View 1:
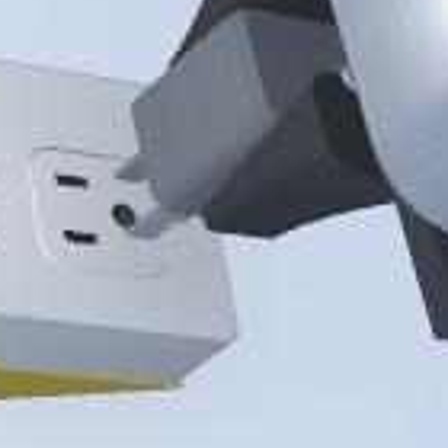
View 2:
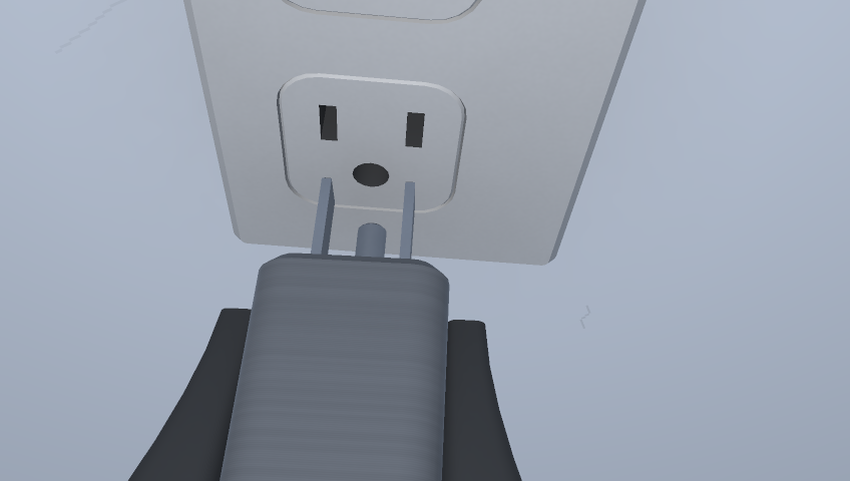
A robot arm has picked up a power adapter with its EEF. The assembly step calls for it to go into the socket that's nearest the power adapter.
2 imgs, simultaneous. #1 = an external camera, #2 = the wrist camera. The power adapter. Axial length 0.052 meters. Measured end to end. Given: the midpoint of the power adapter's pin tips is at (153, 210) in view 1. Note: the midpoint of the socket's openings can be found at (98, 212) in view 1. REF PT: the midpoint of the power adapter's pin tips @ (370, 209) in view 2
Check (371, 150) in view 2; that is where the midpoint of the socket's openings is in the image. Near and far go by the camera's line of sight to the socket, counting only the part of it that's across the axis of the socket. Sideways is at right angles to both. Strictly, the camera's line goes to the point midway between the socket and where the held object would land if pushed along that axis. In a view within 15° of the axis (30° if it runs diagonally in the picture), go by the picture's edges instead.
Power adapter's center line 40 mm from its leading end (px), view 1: (281, 108)
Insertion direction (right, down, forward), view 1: [-0.37, 0.45, 0.81]
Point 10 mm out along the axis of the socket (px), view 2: (365, 201)
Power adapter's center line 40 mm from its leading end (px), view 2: (345, 454)
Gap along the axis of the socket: 3 mm
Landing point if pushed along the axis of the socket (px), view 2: (372, 194)
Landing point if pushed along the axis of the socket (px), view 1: (144, 217)
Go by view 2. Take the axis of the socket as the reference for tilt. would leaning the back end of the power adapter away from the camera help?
no
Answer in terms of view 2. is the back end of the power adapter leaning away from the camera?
yes
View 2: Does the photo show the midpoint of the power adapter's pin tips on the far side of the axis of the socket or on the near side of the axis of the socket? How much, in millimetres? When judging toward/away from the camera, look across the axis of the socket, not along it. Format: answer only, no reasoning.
Far side, 11 mm
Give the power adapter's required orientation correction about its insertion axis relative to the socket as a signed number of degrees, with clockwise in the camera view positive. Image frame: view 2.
3°
